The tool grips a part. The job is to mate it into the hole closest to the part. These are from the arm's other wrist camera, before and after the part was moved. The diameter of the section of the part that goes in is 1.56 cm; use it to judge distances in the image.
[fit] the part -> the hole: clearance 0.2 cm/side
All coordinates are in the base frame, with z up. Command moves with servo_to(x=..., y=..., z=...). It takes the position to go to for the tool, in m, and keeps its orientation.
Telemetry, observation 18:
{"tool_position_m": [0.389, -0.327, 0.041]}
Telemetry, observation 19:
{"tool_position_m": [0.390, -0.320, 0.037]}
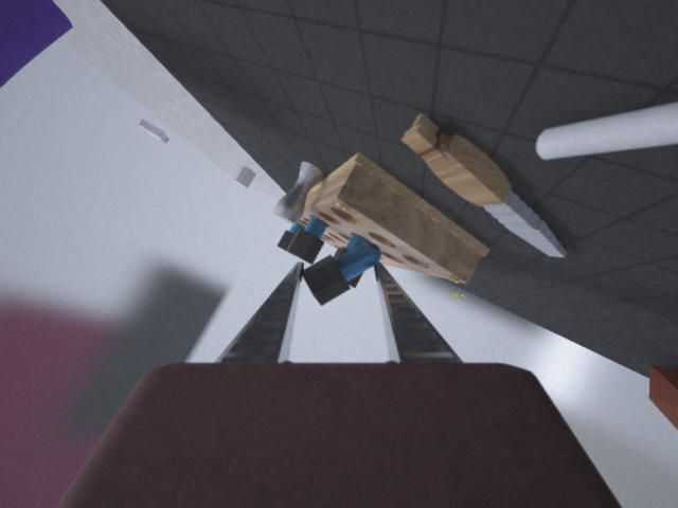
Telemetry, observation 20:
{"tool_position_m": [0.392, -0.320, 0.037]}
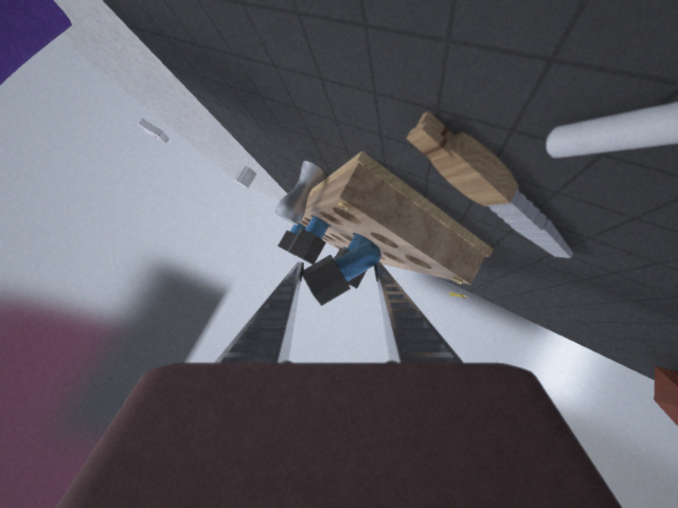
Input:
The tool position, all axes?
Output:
[0.392, -0.320, 0.037]

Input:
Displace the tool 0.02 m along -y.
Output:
servo_to(x=0.392, y=-0.340, z=0.037)

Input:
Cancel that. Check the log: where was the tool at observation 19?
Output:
[0.390, -0.320, 0.037]
